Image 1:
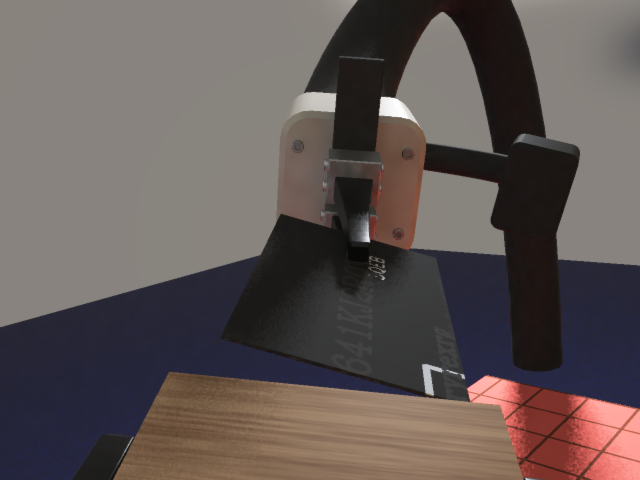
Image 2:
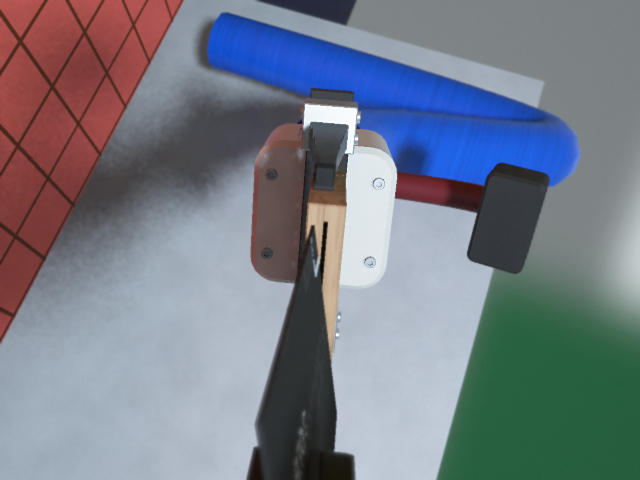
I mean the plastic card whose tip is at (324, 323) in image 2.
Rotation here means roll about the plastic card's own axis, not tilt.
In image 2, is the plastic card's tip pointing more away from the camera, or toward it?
away
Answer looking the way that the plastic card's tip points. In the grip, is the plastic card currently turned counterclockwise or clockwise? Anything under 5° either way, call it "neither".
counterclockwise
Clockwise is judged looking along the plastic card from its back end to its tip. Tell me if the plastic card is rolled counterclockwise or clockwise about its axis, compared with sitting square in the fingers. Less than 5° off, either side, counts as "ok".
counterclockwise
